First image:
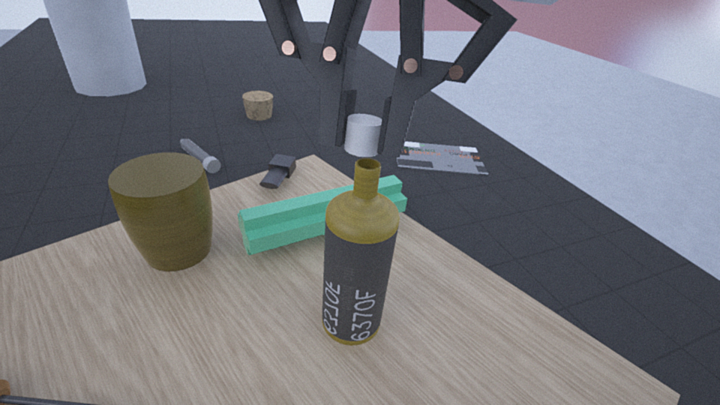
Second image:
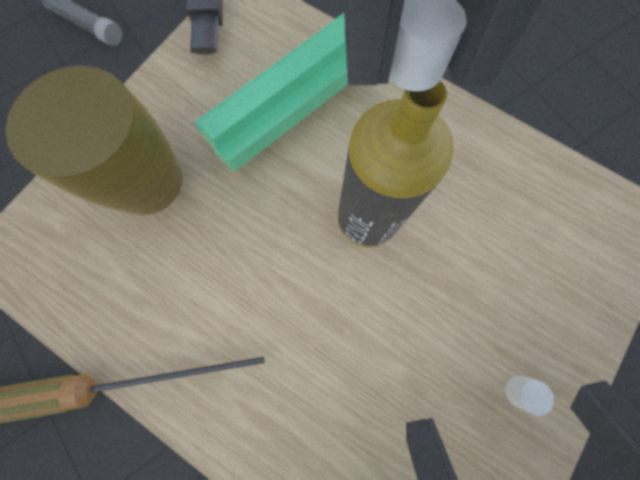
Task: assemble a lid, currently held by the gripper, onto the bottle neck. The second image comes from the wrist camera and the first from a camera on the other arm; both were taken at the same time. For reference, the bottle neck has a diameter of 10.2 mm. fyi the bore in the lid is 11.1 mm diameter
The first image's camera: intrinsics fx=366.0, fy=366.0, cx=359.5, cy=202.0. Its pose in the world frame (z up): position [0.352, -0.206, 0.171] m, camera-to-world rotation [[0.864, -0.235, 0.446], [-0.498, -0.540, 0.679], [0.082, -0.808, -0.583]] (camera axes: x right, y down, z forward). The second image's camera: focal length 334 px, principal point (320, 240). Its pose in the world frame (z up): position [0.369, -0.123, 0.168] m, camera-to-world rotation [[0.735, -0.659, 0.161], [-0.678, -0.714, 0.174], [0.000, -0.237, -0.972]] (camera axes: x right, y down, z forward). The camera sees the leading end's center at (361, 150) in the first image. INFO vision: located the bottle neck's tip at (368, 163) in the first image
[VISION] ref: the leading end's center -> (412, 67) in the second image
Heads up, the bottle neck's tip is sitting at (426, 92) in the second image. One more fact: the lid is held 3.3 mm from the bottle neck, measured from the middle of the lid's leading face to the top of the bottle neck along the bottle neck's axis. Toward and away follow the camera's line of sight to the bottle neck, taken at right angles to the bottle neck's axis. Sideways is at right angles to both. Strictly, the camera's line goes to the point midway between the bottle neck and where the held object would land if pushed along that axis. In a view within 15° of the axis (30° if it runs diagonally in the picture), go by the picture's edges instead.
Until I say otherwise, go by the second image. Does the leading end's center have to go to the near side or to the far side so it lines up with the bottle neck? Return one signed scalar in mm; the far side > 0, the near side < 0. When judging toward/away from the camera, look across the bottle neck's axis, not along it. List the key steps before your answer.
The second image: leading end at (412, 67), bottle neck at (426, 92)
The first image: leading end at (361, 150), bottle neck at (368, 163)
Let g be the gap along the axis, d the offset away from the second image's camera, and s the offset to the right in the second image
s ≈ -5.1 mm
In the second image it looks 3.6 mm out along the axis: 0.65 g + 0.76 d + 0.03 s = 3.6
In the first image it looks 5.1 mm out along the axis: 0.87 g + 0.42 d - 0.26 s = 5.1
Solving: g = 3.3 mm, d = 2.1 mm
Answer: -2.1

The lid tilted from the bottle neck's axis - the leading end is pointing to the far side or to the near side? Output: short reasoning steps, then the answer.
Leading end at (412, 67)
10 mm back along its center line: (426, 27)
If it were straight, that would be at (426, 31)
The difference has a component of 3.9 px to the far side
At about 4.06 px/mm, that's 3.9 / 4.06 = 1.0 mm
Its top leans asin(1.0 / 10) = 6° that way, so its leading end points to the near side
Answer: near side

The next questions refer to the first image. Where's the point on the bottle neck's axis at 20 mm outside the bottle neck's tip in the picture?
(373, 115)

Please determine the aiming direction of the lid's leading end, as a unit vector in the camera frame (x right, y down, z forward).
[-0.13, 0.85, 0.51]

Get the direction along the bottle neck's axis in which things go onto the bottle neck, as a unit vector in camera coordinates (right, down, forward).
[-0.08, 0.81, 0.58]

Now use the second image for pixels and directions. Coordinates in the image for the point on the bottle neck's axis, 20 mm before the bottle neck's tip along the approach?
(460, 18)

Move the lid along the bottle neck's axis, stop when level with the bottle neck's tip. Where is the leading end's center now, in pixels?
(408, 77)

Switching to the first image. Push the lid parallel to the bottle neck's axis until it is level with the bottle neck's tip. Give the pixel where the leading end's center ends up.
(360, 157)

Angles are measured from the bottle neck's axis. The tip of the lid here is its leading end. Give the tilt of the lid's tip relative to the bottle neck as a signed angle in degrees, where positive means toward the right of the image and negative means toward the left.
-2°

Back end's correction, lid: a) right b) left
b
